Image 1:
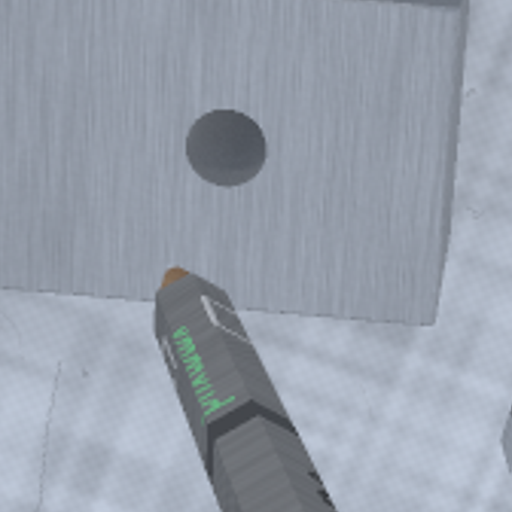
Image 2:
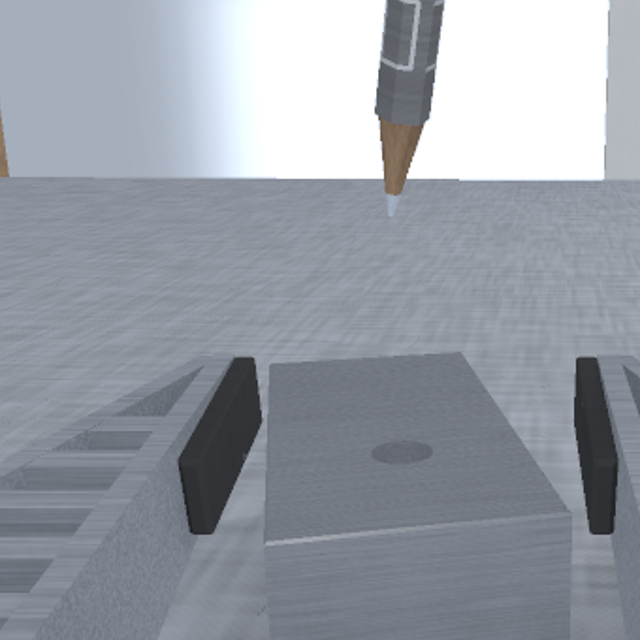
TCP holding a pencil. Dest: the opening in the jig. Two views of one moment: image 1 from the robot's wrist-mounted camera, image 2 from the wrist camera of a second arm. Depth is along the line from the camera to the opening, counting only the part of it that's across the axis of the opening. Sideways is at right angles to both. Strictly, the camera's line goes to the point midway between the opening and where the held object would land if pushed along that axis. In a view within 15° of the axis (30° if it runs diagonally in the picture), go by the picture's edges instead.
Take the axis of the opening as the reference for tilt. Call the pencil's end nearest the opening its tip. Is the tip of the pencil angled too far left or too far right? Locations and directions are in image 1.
Too far left
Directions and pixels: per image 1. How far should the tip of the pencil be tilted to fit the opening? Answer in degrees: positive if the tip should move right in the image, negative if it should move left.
+14°
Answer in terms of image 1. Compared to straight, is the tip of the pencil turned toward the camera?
No
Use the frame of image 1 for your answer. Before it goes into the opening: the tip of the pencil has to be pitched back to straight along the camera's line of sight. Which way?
Toward the lens
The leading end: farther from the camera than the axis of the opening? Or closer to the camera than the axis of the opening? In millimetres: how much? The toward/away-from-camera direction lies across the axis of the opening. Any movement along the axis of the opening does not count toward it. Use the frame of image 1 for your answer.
farther, 0.5 mm
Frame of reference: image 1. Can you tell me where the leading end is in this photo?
(170, 267)
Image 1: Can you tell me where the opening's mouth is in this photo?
(226, 148)
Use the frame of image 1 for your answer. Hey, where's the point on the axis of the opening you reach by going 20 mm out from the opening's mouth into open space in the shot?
(194, 206)
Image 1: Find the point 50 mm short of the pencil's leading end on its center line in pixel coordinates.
(251, 451)
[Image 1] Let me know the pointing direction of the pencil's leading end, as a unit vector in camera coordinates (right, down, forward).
[-0.30, -0.17, 0.94]
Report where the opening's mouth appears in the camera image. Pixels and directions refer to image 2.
(402, 452)
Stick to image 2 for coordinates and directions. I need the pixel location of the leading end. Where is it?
(390, 215)
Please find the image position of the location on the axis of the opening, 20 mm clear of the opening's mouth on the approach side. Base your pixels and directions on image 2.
(398, 322)
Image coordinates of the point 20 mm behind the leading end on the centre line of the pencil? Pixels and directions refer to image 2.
(407, 74)
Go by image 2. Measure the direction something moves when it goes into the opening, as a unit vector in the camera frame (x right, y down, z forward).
[0.00, 0.97, 0.26]
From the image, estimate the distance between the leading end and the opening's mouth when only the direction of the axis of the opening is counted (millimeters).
35.6 mm
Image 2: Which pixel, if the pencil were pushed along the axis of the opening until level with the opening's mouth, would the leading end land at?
(397, 453)
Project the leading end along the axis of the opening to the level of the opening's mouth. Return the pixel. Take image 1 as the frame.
(229, 154)
